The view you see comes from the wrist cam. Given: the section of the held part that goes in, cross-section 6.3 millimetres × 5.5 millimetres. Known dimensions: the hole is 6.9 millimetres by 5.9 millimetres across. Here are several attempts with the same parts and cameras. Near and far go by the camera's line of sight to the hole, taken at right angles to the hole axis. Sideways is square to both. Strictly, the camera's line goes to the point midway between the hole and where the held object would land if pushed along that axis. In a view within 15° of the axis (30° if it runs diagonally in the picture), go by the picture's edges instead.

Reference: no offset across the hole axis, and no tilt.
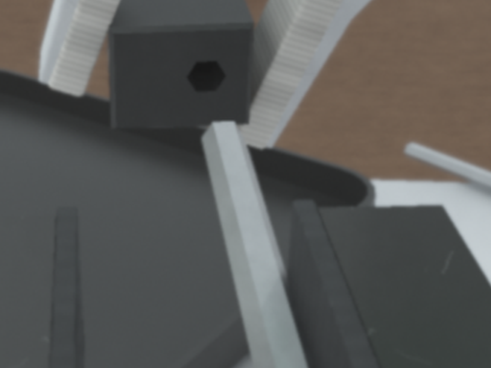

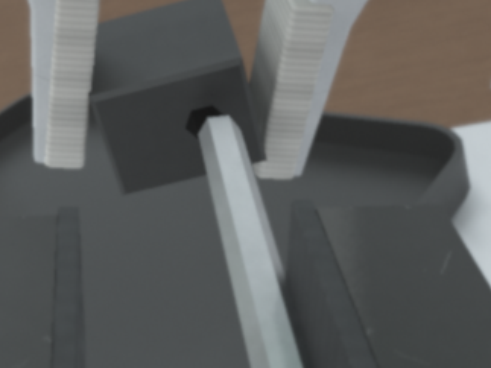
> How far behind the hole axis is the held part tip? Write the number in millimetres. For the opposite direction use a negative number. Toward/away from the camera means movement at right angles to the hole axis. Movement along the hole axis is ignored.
-1.4
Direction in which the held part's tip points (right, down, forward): [0.01, -0.46, 0.89]

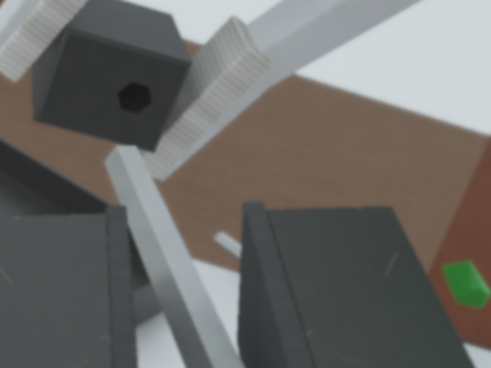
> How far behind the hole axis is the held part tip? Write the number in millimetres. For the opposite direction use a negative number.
-4.5
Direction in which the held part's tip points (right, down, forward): [-0.14, -0.32, 0.94]

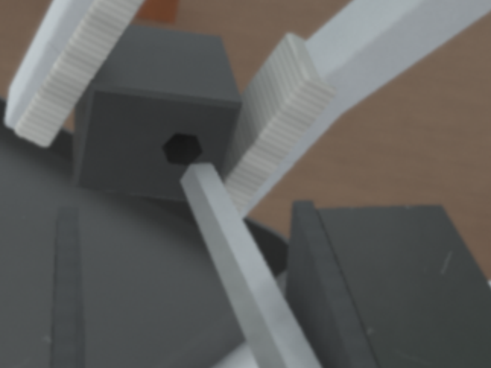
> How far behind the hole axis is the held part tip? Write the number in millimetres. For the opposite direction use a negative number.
+1.1
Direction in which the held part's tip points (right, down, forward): [-0.03, -0.21, 0.98]

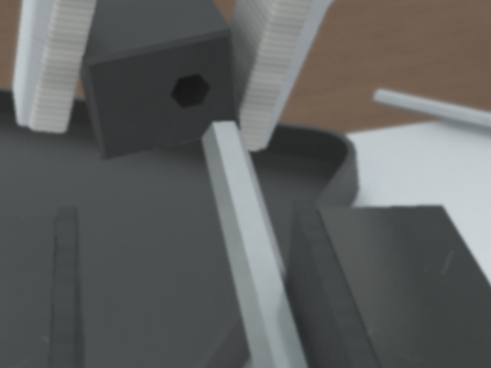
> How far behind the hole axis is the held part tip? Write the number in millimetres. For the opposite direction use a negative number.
+1.2
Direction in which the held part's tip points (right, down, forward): [0.02, -0.43, 0.90]

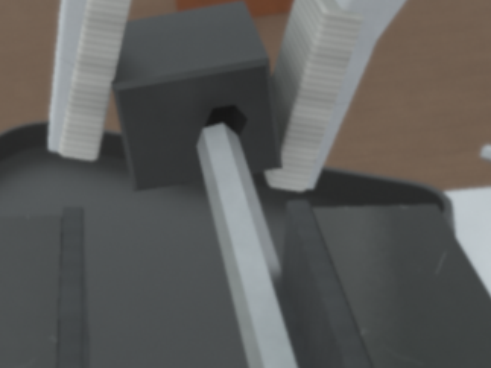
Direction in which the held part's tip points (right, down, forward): [0.01, -0.42, 0.91]

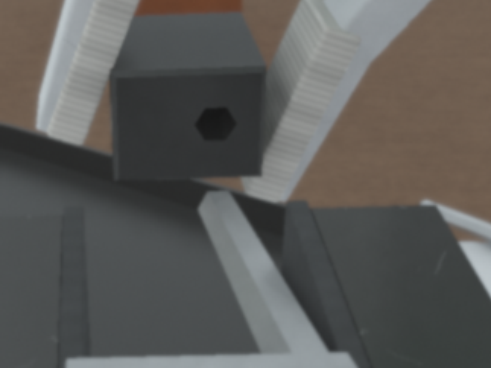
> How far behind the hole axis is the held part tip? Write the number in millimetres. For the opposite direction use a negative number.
+9.6
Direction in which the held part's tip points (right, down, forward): [0.03, -0.07, 1.00]

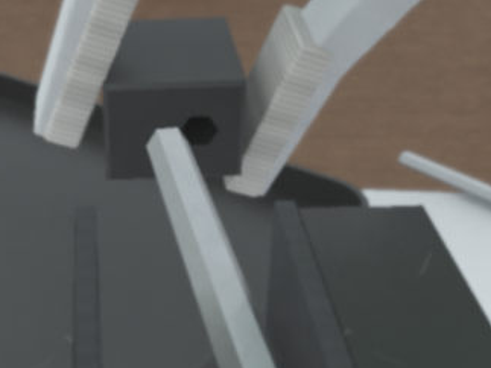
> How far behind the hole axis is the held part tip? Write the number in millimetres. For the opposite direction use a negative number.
-10.3
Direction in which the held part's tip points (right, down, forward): [-0.09, -0.40, 0.91]
